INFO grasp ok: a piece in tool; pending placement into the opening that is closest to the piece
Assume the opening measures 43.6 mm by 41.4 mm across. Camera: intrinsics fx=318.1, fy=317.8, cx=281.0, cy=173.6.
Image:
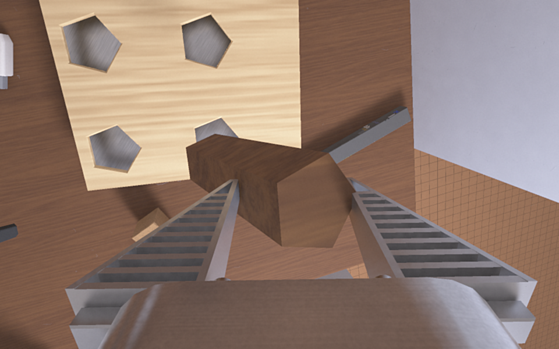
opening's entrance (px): (216, 140)
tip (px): (209, 160)
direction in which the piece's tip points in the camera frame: [-0.49, -0.16, 0.86]
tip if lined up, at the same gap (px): (221, 163)
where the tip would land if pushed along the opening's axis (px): (206, 138)
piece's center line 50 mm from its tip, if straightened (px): (212, 183)

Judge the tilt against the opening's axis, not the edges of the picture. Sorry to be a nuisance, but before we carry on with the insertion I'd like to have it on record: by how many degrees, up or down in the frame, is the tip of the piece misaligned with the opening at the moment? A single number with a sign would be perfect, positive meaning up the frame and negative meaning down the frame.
-7°

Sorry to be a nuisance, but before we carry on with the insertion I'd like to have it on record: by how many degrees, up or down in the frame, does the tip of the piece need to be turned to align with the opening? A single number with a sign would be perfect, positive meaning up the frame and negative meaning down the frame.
+7°

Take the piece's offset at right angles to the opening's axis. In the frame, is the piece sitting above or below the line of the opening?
Above
